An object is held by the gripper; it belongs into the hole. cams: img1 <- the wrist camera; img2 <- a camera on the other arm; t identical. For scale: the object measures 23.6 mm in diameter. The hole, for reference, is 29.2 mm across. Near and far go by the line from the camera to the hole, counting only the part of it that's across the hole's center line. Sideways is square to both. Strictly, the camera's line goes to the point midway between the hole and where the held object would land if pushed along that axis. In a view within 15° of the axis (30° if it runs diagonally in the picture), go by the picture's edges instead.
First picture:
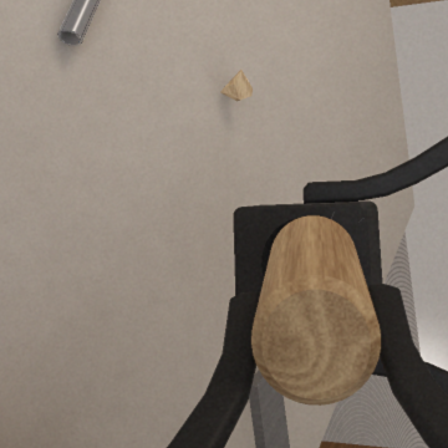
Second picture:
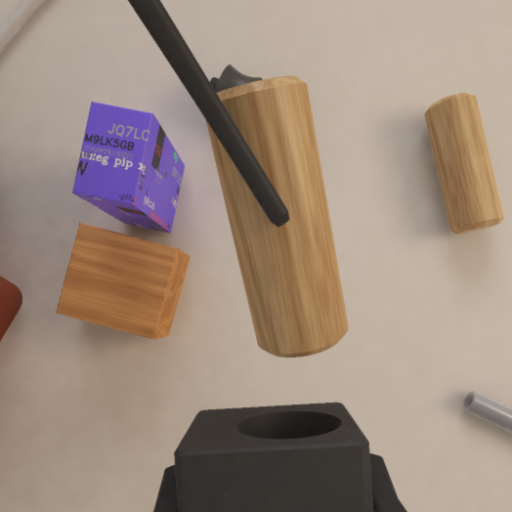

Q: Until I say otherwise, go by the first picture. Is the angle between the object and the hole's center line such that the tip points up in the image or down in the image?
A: up
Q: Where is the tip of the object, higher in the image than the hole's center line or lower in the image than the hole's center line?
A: higher
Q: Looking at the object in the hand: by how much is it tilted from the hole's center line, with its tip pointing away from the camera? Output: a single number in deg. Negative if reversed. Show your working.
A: Tip at (313, 257)
50 mm back along its center line: (315, 321)
If it were straight, that would be at (242, 285)
The difference has a component of 50.7 px towards the camera
At about 4.69 px/mm, that's 50.7 / 4.69 = 10.8 mm
Its tail end leans asin(10.8 / 50) = 12° that way, so its tip points away from the camera
Final answer: +12
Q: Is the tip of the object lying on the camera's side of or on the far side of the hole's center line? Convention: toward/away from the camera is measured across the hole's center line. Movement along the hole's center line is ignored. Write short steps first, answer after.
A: The first picture: tip at (313, 257), hole at (304, 265)
The second picture: tip at (303, 340), hole at (288, 423)
Let g be the gap along the axis, d the offset away from the first picture's camera, and s the offset downward in the first picture
s ≈ -1.2 mm
In the first picture it looks -3.0 mm out along the axis: 0.32 g + 0.95 d + 0.01 s = -3.0
In the second picture it looks 20.6 mm out along the axis: 0.97 g + 0.23 d - 0.09 s = 20.6
Solving: g = 23.8 mm, d = -11.2 mm
Final answer: camera's side
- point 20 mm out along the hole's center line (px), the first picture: (283, 274)
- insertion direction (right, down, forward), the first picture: [0.32, 0.14, 0.94]
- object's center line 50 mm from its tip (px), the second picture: (263, 140)
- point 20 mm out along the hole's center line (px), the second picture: (284, 352)
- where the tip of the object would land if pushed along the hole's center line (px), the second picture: (309, 432)
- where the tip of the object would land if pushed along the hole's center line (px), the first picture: (335, 248)
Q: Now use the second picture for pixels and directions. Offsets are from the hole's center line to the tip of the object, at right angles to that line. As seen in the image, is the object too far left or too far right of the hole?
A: Too far right
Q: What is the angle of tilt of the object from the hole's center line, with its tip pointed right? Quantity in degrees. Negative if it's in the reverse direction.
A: +8
